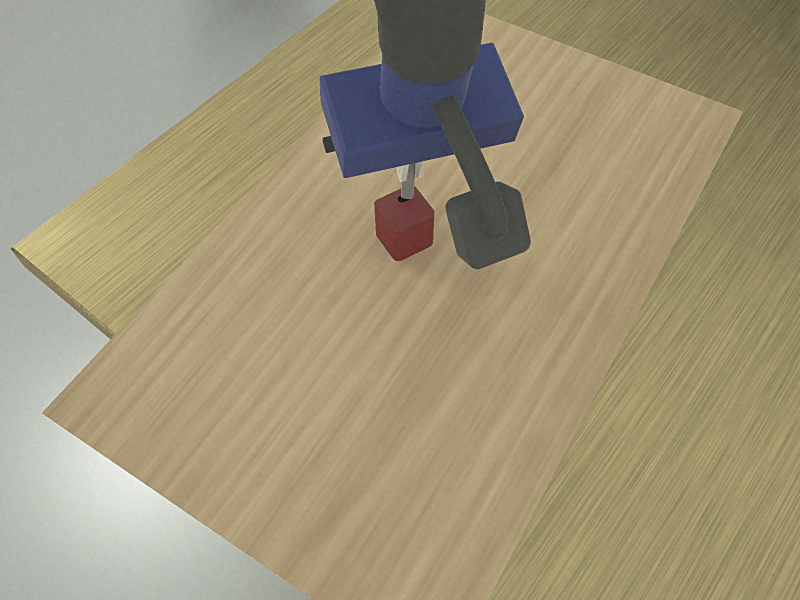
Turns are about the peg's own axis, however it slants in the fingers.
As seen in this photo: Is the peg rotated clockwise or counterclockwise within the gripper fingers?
Clockwise
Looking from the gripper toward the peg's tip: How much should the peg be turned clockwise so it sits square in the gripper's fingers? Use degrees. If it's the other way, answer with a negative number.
-26
